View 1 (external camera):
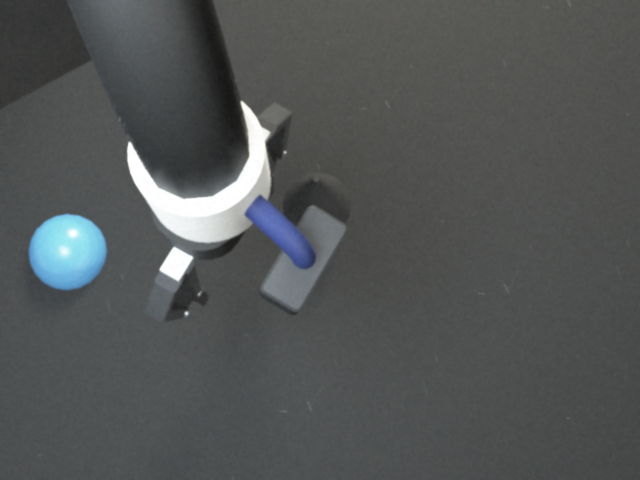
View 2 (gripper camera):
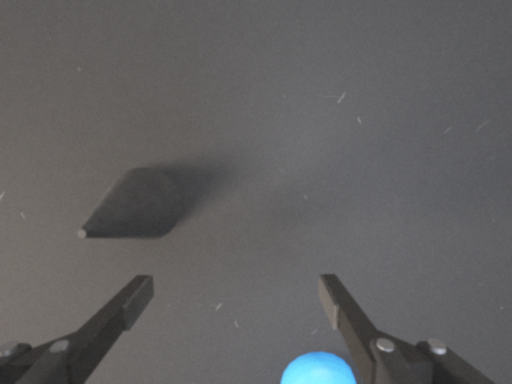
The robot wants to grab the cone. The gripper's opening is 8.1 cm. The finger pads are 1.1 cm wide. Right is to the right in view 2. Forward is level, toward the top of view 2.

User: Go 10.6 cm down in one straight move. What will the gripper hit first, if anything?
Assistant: The table
